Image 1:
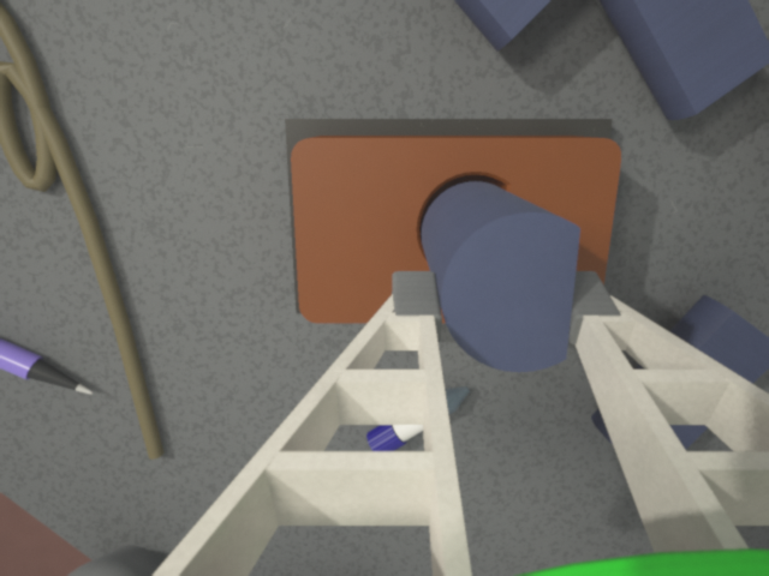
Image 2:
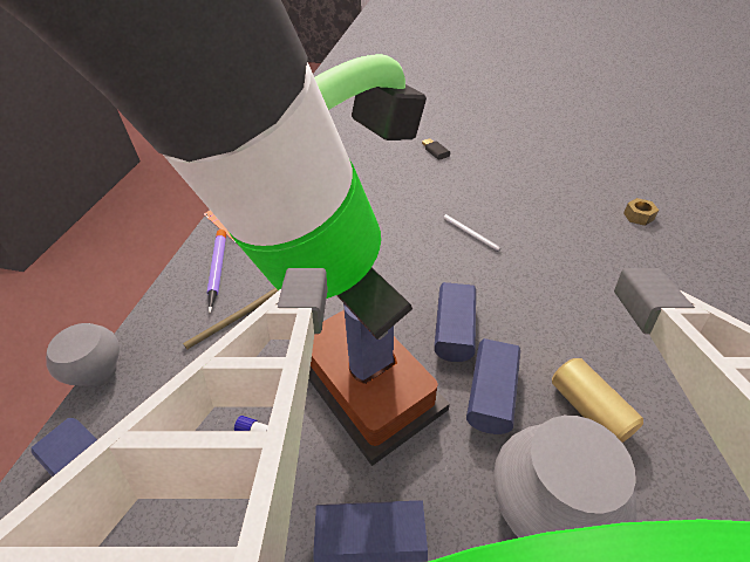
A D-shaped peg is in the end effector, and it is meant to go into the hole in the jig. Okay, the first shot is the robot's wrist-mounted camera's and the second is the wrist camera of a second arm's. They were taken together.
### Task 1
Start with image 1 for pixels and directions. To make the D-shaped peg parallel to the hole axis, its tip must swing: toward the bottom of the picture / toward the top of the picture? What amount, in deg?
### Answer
up, 1 deg
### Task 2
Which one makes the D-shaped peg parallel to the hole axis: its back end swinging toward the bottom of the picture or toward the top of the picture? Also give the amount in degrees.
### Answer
down, 1 deg
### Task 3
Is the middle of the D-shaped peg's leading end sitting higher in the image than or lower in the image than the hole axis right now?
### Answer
lower
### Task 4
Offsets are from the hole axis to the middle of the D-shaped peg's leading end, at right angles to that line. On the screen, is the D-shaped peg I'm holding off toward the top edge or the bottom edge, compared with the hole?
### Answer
bottom
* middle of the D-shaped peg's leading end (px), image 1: (472,233)
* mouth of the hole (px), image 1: (473,229)
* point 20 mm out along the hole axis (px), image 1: (485,244)
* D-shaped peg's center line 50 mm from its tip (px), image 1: (509,277)
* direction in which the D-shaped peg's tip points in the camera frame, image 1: [0.01, -0.28, 0.96]
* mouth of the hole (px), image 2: (372,363)
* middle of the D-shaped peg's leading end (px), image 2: (371,362)
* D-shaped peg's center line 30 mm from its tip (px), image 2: (370,335)
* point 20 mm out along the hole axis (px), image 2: (371,346)
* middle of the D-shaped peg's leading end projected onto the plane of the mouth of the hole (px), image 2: (371,364)
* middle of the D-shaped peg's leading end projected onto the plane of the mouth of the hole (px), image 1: (471,232)
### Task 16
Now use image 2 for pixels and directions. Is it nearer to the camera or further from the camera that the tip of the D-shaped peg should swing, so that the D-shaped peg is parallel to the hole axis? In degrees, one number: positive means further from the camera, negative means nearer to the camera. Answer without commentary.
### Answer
+1
